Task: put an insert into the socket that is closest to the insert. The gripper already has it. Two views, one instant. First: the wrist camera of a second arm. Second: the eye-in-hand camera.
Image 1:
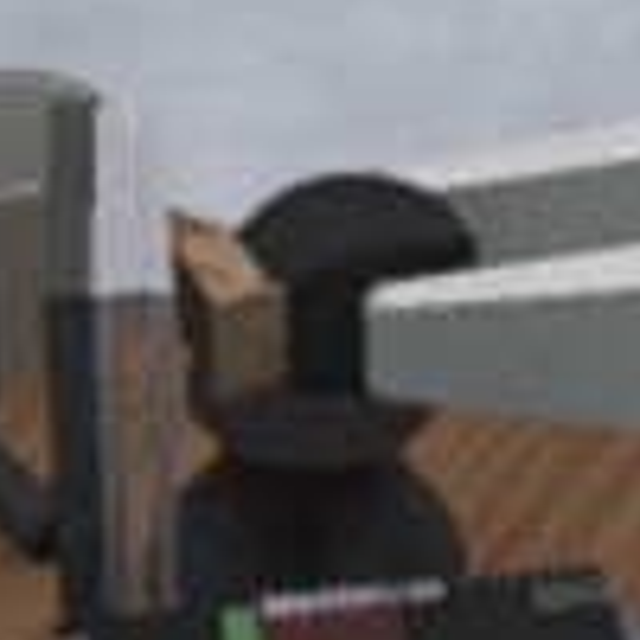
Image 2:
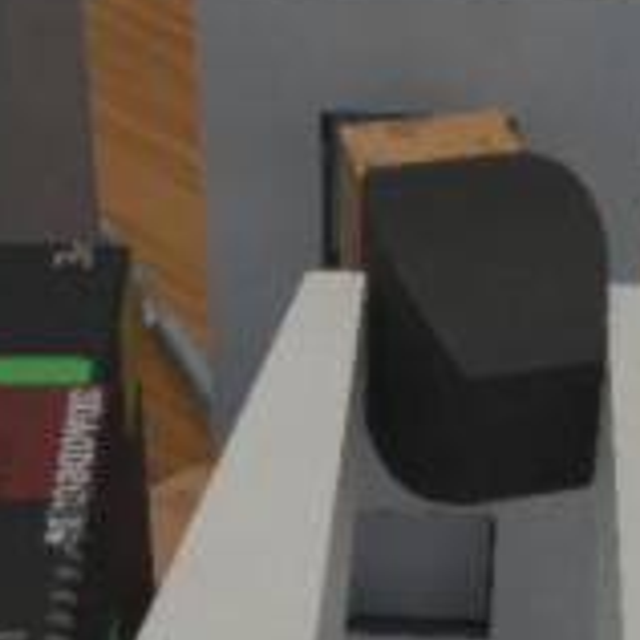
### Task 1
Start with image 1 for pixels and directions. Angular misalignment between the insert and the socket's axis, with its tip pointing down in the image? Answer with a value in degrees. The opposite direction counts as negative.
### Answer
10

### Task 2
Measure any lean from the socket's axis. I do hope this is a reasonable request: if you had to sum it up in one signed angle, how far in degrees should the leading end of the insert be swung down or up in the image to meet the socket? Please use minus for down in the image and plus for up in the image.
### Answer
+10°

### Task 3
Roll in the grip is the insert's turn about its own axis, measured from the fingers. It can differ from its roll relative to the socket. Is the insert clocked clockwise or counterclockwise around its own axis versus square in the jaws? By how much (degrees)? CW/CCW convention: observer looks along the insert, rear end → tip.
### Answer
0°

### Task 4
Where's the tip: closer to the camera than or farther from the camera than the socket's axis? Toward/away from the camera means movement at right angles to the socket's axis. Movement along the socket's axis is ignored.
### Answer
Closer

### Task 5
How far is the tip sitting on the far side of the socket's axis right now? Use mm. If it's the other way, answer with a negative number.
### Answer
-2.0

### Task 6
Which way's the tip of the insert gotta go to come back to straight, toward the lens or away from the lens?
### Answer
Away
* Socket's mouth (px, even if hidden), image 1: [169, 342]
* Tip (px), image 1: [194, 318]
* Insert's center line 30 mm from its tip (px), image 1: [419, 266]
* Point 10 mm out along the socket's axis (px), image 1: [252, 338]
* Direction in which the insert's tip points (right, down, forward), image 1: [-0.90, 0.17, -0.41]
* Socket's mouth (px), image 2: [417, 197]
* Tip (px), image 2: [416, 184]
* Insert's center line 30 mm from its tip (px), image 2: [511, 393]
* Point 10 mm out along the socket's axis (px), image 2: [411, 262]
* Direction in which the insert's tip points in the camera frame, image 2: [-0.29, -0.62, 0.73]
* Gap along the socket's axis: 3.0 mm
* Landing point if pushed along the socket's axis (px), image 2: [418, 165]
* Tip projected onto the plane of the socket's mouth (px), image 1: [169, 319]

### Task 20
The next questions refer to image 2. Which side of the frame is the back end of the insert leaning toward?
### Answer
Right

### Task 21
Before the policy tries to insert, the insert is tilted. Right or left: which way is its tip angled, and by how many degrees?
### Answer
Left, 17 degrees
